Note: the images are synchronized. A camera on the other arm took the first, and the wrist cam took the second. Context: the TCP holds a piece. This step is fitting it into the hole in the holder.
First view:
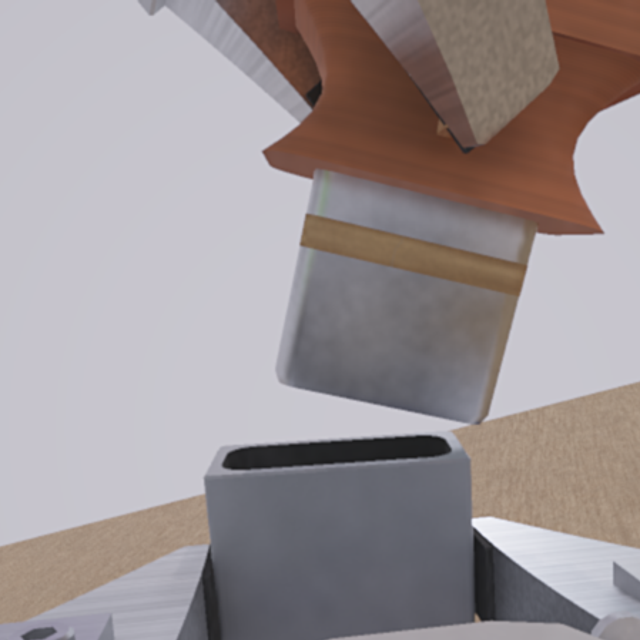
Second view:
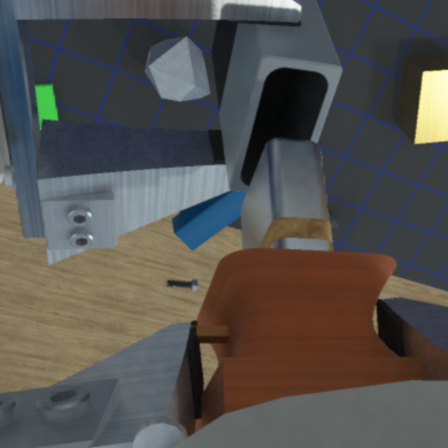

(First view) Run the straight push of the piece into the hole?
Not yet. Tilt the piece's rear end 16° left, pivoting on its tip. Shift the piece 6.5 mm left. Then guide it straight in.
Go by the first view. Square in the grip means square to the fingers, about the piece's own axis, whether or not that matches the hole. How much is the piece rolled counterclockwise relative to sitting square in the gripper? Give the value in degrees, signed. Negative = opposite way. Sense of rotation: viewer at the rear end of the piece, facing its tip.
-13
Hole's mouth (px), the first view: (337, 451)
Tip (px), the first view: (379, 398)
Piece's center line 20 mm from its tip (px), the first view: (411, 259)
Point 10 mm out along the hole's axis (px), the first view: (332, 383)
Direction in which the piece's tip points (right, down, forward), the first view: [-0.22, 0.95, 0.21]
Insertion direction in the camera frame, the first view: [0.05, 0.97, 0.22]
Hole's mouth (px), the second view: (282, 133)
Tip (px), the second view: (277, 178)
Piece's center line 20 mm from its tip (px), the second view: (284, 261)
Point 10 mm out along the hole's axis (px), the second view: (289, 163)
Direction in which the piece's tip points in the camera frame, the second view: [-0.08, -0.87, 0.48]
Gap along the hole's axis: 7.5 mm
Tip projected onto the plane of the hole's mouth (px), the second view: (273, 156)
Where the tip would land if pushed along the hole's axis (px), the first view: (381, 449)
